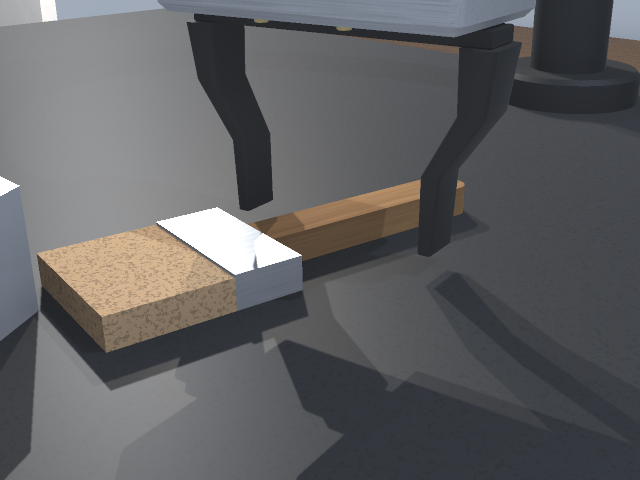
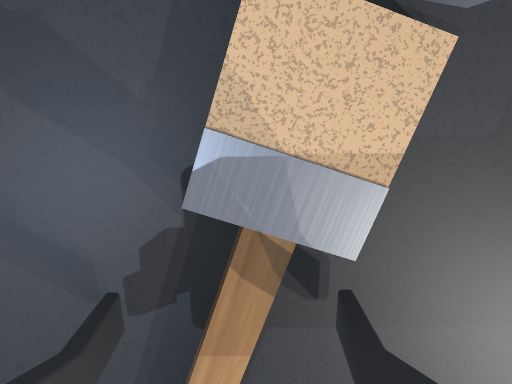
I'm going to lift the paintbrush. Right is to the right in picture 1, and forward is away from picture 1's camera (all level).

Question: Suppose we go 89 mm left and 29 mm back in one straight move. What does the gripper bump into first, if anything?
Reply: The paintbrush
